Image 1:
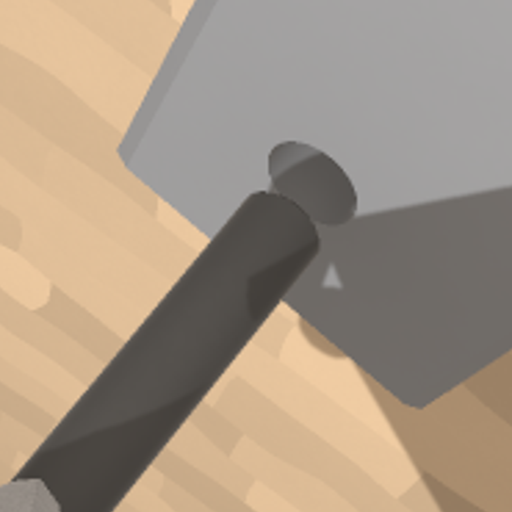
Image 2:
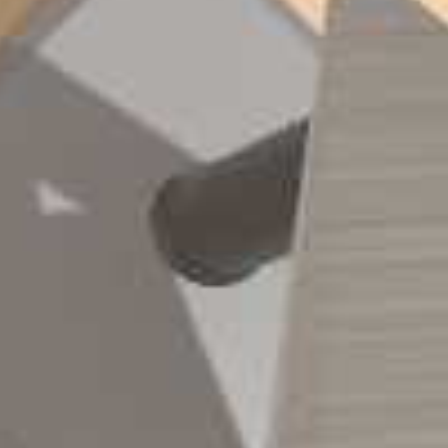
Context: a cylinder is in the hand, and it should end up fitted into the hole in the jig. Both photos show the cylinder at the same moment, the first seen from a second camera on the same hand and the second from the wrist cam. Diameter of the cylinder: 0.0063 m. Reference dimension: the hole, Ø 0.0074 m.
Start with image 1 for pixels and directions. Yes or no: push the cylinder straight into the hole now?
Yes. It's lined up and straight, so push it straight in.
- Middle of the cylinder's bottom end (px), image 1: (284,223)
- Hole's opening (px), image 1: (311,184)
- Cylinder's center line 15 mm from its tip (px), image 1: (159,377)
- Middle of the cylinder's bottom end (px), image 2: (225,217)
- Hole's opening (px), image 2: (212,224)
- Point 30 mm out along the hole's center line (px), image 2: (404,153)
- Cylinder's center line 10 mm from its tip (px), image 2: (282,195)
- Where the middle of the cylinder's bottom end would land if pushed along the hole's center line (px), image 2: (206,224)
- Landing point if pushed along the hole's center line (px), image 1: (313,188)
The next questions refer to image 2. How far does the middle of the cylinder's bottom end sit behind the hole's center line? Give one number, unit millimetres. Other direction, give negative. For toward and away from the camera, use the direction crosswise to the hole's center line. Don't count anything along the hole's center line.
-0.3
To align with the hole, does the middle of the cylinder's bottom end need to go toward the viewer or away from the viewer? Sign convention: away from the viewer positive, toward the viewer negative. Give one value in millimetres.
+0.3
